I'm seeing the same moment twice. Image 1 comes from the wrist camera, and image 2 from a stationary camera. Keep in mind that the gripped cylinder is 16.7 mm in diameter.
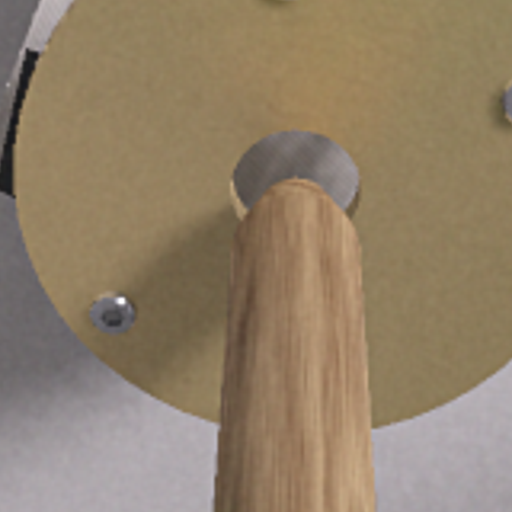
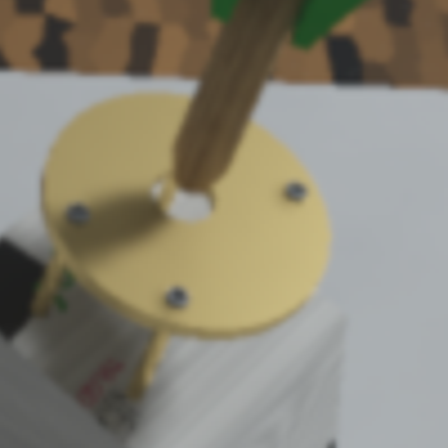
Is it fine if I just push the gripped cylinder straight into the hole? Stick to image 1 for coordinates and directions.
Yes. It's lined up and straight, so guide it straight in.
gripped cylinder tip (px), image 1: (295, 212)
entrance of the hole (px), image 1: (295, 191)
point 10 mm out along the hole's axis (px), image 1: (295, 228)
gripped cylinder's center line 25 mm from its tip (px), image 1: (295, 317)
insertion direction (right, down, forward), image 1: [0.01, -0.69, 0.72]
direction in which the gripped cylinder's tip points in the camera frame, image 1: [0.01, -0.69, 0.72]
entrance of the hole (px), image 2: (184, 194)
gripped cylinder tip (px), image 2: (190, 180)
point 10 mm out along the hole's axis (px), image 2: (194, 171)
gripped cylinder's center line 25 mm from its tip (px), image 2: (216, 120)
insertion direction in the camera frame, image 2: [-0.25, 0.76, 0.60]
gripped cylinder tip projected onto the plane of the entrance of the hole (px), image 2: (184, 194)
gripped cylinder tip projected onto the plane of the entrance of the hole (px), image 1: (295, 190)

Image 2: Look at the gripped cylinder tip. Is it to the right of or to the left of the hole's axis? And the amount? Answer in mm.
0.0 mm
